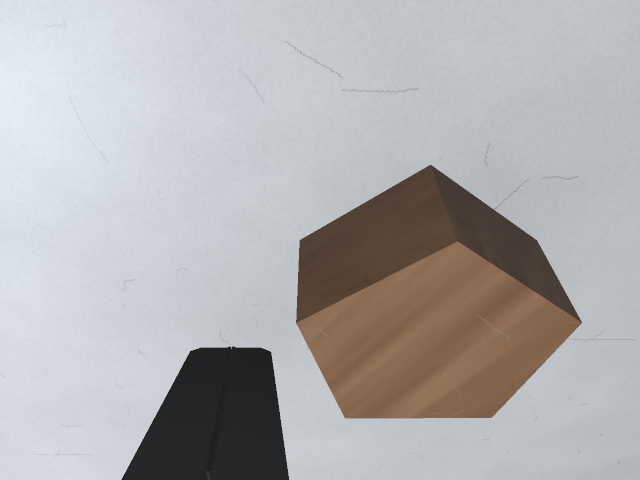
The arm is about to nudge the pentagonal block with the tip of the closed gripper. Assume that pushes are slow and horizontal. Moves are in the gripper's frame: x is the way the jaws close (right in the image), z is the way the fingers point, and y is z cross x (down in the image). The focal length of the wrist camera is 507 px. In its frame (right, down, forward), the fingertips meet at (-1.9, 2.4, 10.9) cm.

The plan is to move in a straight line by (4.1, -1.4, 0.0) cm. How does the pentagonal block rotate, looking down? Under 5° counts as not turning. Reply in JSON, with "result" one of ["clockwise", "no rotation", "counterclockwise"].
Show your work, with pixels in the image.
The push goes from (232, 352) to (433, 310).
In the image, it goes mostly right.
The center of mass is at (422, 307). Projected to the push's height, it's at (423, 311).
The push's line passes through the center of mass.
Pushing right, through the center of mass, slides it with almost no turn.
Answer: {"result": "no rotation"}
